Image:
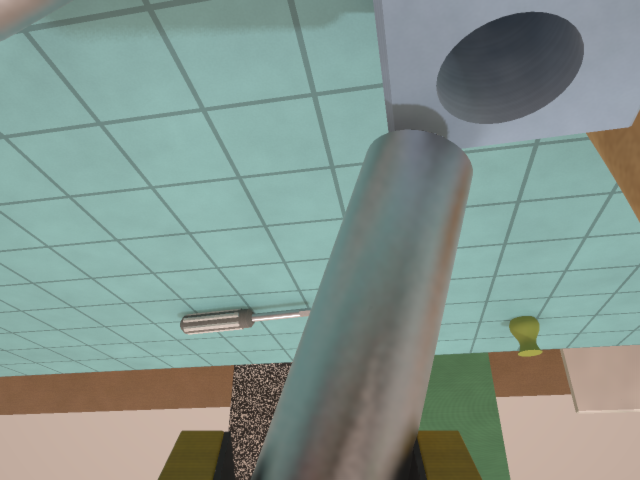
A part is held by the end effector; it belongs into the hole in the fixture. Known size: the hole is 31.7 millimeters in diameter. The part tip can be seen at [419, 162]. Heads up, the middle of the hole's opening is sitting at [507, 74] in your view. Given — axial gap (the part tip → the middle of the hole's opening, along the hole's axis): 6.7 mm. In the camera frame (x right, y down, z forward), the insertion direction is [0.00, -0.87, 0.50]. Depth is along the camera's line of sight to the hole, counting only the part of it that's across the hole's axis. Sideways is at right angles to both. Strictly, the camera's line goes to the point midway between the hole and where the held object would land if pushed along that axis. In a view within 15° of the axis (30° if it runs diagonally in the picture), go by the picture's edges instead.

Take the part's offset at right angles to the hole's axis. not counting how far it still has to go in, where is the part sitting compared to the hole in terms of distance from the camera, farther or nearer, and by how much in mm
farther, 15.3 mm
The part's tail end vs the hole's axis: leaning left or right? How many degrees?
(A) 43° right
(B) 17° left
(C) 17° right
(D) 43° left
B
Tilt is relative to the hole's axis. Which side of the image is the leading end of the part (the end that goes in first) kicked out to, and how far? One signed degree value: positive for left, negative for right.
-17°
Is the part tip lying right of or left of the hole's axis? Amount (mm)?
Left, 23.8 mm
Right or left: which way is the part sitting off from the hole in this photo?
left
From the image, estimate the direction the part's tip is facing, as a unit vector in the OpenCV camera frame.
[0.31, -0.83, 0.46]
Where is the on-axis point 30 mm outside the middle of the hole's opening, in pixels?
[536, 181]
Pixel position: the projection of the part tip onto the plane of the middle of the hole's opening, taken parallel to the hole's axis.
[416, 142]
